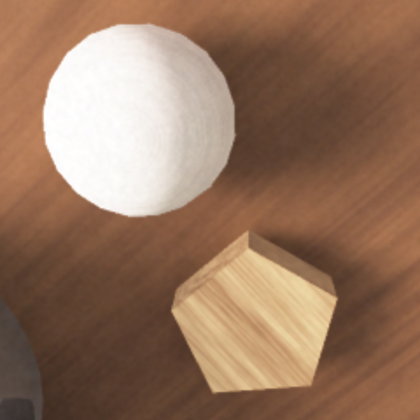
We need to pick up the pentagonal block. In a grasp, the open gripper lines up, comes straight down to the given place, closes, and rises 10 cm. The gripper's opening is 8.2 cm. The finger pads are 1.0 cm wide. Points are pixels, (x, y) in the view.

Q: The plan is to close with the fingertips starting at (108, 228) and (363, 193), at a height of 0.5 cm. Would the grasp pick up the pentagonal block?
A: No.
